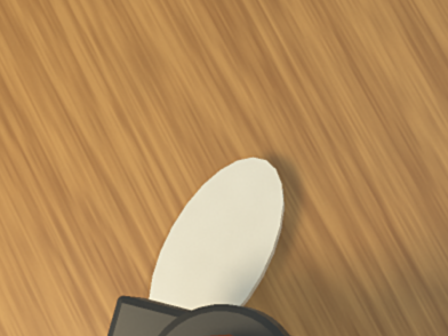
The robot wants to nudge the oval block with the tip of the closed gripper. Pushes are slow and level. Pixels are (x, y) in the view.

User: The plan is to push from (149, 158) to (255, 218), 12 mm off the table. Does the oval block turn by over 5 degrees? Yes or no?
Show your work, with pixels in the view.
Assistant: In the view, it goes mostly right.
The center of mass is at (218, 252).
The push's line passes above the center of mass.
Pushing right, above the center of mass, turns it clockwise.
Answer: Yes
